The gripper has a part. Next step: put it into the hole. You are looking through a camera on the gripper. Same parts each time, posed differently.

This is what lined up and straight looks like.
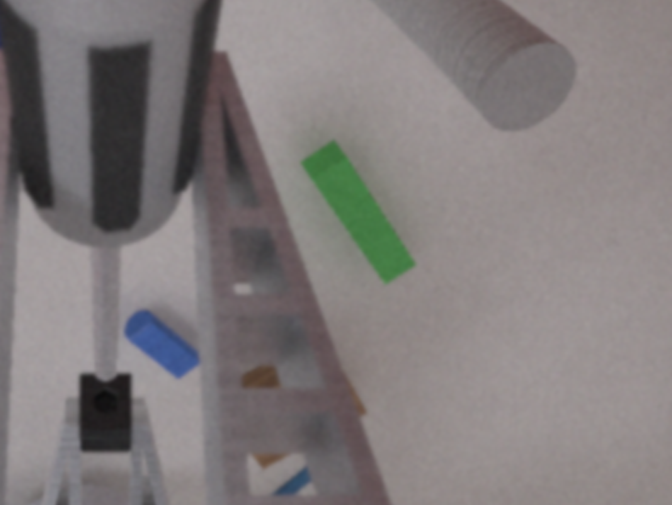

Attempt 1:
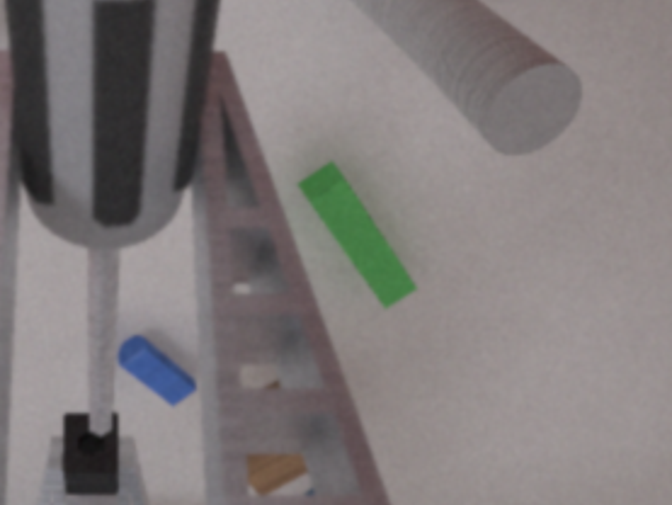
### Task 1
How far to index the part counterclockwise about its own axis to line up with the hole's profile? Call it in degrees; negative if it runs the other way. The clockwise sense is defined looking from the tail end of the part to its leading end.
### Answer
0.0
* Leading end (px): [100, 424]

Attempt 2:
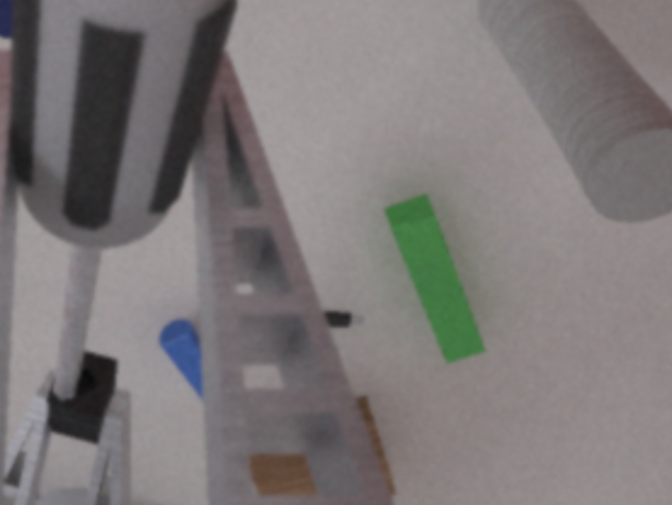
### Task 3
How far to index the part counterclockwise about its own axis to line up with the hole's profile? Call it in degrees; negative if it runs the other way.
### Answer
+2.9
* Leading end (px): [64, 389]

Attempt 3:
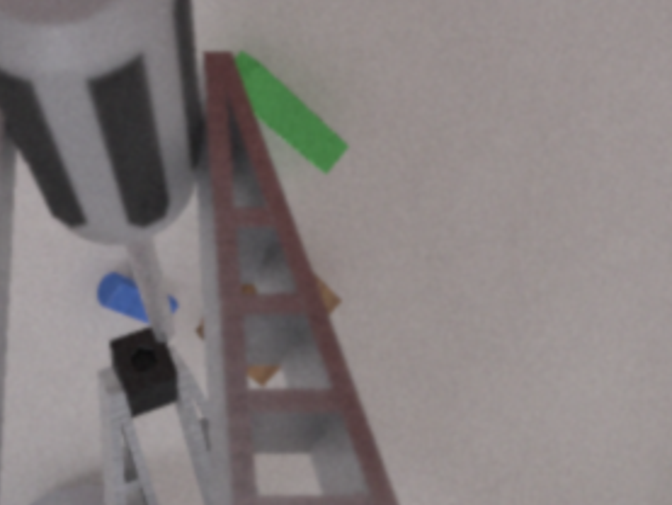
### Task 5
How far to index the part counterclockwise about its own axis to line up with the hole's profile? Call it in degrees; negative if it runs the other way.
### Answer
+0.3
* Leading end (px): [164, 332]

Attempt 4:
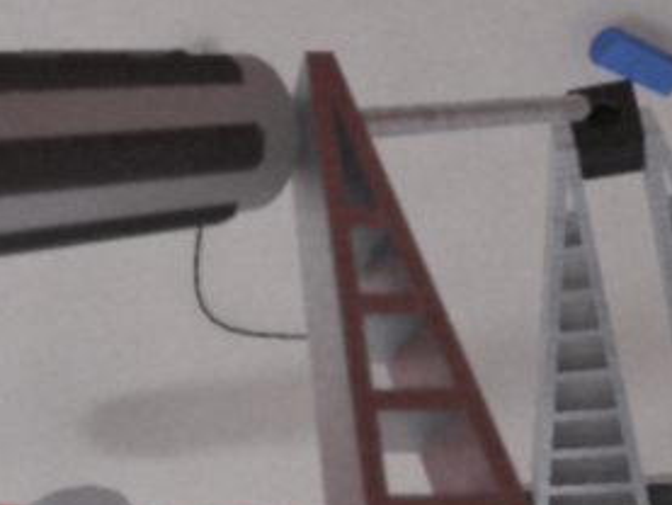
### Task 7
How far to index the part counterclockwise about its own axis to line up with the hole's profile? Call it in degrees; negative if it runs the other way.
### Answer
0.0
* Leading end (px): [579, 107]

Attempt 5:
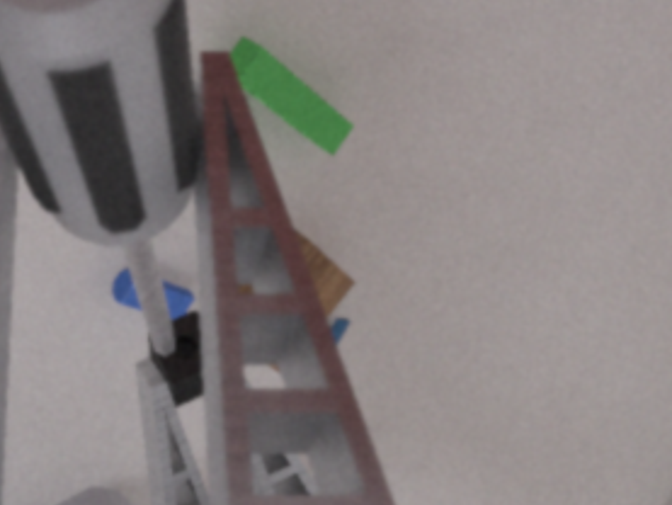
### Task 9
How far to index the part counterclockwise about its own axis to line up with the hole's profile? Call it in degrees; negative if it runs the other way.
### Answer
+22.8
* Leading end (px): [164, 345]

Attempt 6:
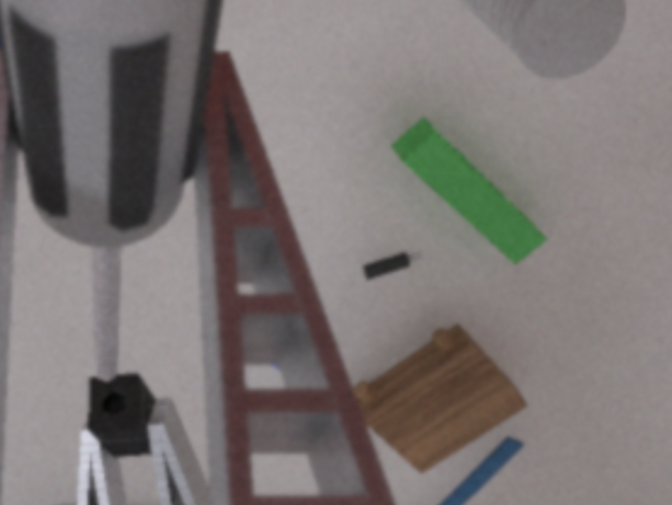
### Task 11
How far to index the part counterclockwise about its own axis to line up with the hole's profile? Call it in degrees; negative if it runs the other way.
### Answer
-10.1
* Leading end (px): [106, 370]

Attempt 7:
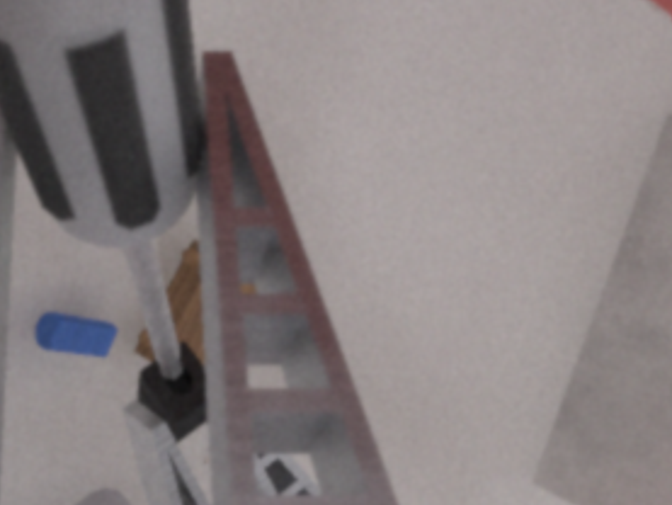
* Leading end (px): [171, 368]
